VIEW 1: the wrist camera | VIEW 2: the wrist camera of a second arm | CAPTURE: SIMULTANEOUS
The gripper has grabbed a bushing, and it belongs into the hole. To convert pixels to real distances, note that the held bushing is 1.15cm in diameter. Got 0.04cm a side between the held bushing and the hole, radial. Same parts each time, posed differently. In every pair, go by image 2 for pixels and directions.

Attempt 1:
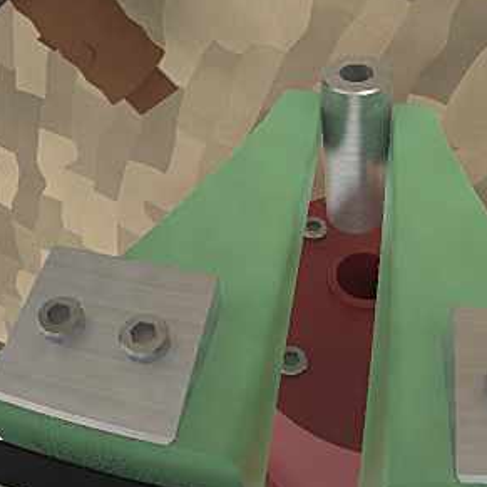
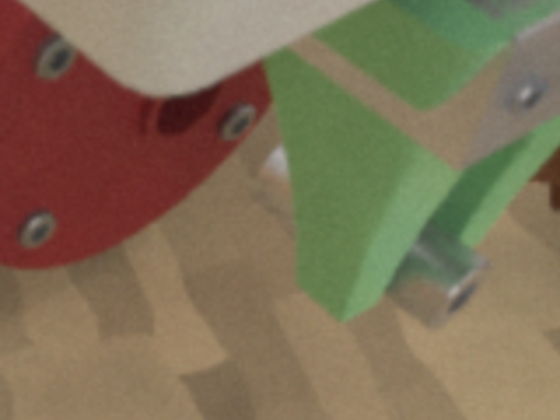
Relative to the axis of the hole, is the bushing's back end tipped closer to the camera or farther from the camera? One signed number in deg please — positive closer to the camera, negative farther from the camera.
-5
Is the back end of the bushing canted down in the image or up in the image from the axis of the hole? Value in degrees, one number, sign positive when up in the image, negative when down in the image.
+4
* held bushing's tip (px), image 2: (279, 168)

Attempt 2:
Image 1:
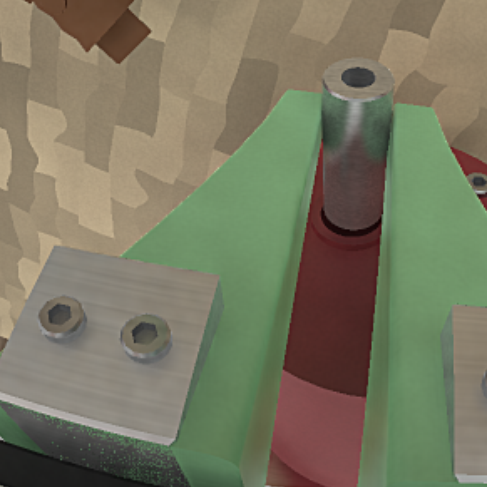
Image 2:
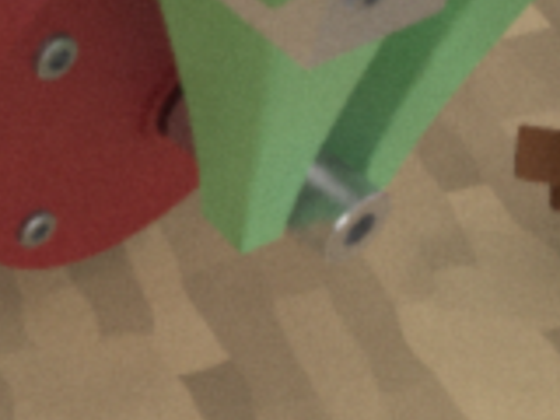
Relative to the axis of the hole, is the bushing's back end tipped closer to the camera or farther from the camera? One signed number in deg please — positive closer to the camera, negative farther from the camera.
+3
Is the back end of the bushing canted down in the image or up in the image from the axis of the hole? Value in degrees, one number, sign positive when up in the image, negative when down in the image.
+2
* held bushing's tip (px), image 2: (198, 110)

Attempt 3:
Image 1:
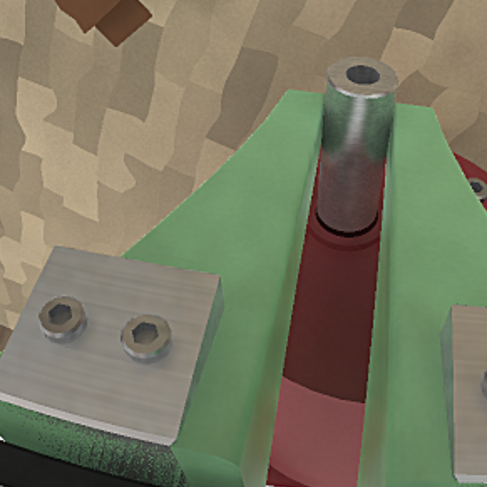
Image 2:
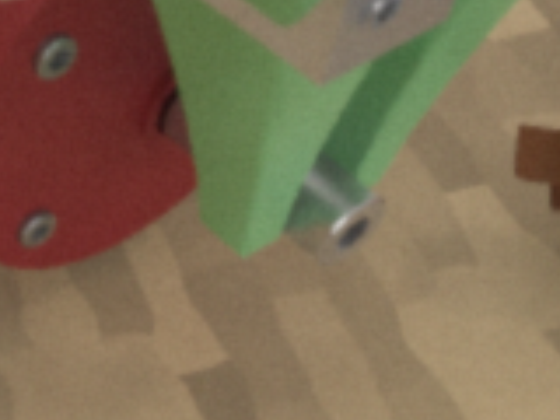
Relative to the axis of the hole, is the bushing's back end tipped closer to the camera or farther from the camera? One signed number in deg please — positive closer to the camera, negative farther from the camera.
0
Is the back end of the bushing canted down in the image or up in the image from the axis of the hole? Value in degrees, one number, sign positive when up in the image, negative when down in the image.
0
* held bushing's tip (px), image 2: (195, 106)

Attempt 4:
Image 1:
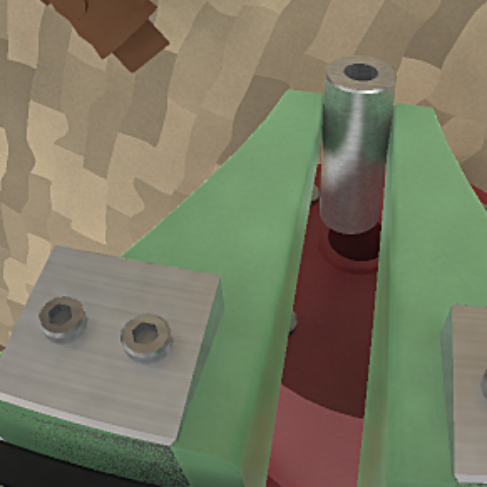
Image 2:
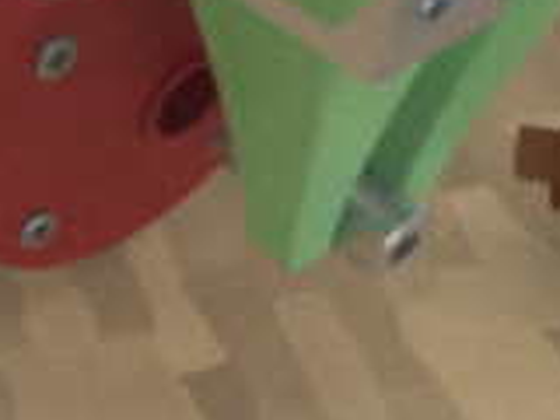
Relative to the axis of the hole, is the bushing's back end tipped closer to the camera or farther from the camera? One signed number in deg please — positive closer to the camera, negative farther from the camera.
-1
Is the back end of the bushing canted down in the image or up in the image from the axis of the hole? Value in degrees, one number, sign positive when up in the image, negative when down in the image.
+2
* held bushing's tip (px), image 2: (234, 121)

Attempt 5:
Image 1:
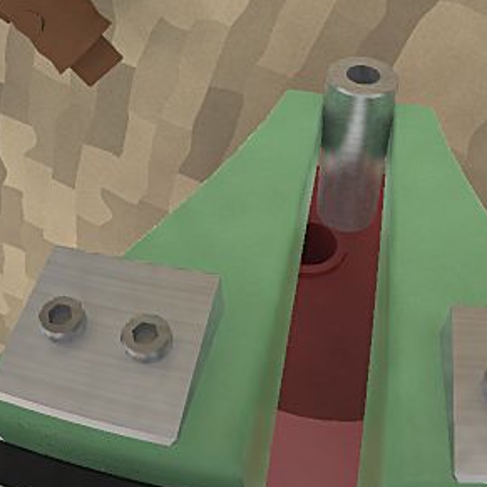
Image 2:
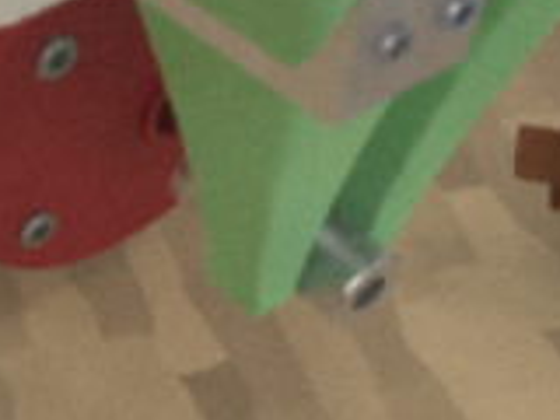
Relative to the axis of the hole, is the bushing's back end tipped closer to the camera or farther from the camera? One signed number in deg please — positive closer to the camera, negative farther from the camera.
+3
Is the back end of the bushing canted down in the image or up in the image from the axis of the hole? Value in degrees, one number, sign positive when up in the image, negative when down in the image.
+2
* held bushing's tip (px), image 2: (201, 164)
